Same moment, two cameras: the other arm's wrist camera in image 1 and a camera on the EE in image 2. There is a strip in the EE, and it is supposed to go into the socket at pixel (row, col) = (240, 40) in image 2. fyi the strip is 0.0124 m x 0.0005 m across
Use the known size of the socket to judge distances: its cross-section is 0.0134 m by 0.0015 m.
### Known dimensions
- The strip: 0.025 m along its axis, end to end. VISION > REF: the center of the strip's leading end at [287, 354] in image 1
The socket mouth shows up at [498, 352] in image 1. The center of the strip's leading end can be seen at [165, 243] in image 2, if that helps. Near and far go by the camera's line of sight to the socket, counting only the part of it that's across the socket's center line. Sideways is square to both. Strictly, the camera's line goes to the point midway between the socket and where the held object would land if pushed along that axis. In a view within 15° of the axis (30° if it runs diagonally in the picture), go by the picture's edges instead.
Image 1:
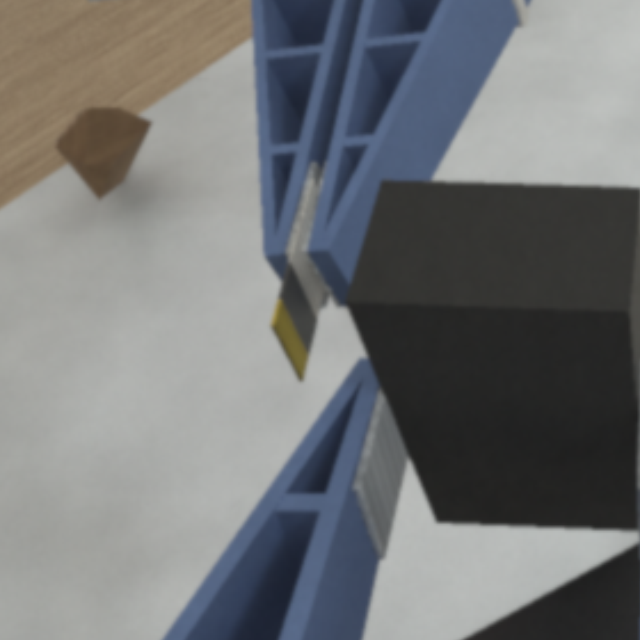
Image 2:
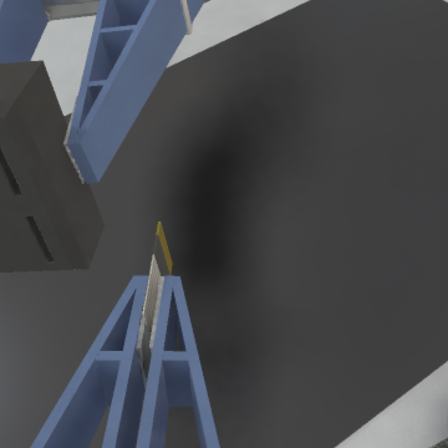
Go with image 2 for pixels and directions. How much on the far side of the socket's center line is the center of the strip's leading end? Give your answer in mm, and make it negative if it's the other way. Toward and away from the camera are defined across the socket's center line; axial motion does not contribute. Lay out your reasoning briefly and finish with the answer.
Image 2: leading end at [165, 243], socket at [40, 240]
Image 1: leading end at [287, 354], socket at [498, 352]
Let g be the gap along the axis, d the offset away from image 2's camera, and s the offset to the right in image 2
s ≈ 25.0 mm
In image 2 it looks -9.7 mm out along the axis: 0.74 g + 0.67 d - 0.08 s = -9.7
In image 1 it looks -4.8 mm out along the axis: 0.83 g - 0.41 d - 0.39 s = -4.8
Solving: g = 0.2 mm, d = -11.7 mm
=> -11.7
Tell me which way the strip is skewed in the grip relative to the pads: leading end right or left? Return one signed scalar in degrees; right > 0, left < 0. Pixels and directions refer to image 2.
0
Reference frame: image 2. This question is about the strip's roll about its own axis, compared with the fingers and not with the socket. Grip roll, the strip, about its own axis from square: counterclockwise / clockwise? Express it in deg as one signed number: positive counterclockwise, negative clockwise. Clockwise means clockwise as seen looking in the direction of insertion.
7
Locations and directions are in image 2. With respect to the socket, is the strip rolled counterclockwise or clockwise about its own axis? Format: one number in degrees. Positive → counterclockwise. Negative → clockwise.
0
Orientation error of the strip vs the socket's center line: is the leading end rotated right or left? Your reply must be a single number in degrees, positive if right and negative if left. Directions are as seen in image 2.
-3
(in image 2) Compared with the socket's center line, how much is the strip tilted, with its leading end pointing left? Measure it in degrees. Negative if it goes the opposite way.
3
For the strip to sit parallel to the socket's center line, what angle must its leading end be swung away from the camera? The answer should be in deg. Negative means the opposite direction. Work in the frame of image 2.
-2
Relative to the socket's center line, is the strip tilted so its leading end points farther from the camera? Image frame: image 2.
Yes
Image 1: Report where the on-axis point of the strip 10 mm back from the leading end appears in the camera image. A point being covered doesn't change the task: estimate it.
[303, 292]
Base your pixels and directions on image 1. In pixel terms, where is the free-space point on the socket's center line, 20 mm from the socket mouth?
[520, 232]
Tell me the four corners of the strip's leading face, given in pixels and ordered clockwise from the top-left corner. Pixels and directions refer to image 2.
[158, 221], [160, 221], [172, 263], [170, 263]
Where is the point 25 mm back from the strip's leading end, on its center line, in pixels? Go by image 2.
[150, 335]
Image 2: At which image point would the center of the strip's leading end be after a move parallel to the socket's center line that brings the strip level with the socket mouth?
[165, 242]
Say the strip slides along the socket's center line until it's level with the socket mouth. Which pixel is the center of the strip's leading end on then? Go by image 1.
[286, 355]
